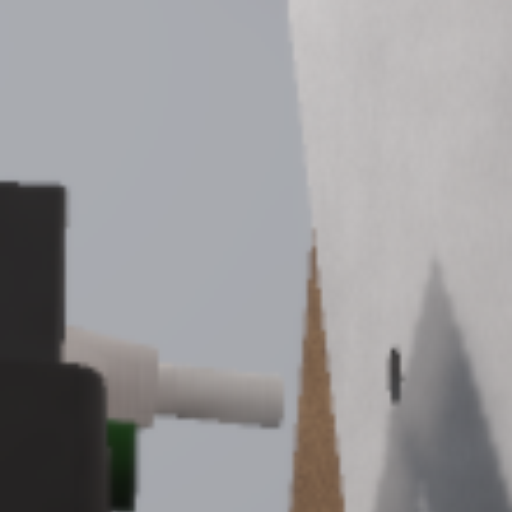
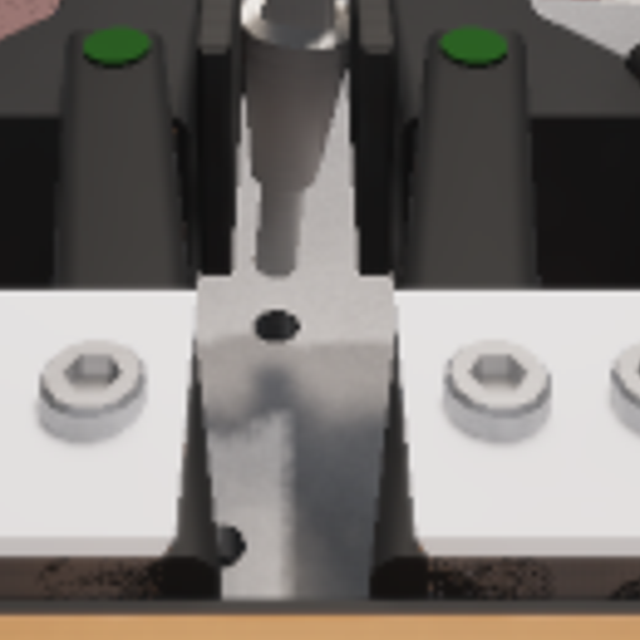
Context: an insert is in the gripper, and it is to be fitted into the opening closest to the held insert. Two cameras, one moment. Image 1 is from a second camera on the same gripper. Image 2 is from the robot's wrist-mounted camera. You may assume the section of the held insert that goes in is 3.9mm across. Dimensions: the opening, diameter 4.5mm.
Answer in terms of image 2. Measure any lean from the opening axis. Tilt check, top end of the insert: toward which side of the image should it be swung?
Left
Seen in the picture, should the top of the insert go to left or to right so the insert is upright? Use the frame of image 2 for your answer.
left
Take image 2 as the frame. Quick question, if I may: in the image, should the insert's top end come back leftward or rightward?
It should come back 5° leftward.
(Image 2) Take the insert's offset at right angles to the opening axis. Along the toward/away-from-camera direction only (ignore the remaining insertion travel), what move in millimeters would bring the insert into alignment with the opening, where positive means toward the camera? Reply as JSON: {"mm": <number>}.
{"mm": -3.3}
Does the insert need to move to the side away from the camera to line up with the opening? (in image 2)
Yes
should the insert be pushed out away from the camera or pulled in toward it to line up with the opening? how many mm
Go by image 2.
pushed out away from the camera, 3.3 mm
